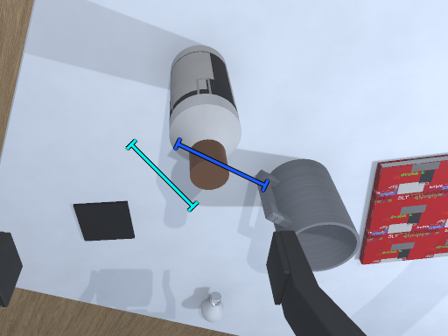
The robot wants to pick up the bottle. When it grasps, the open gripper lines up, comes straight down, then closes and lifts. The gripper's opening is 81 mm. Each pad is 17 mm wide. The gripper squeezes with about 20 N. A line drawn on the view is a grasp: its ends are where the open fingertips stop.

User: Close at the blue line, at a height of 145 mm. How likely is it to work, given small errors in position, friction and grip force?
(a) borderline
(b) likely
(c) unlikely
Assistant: b
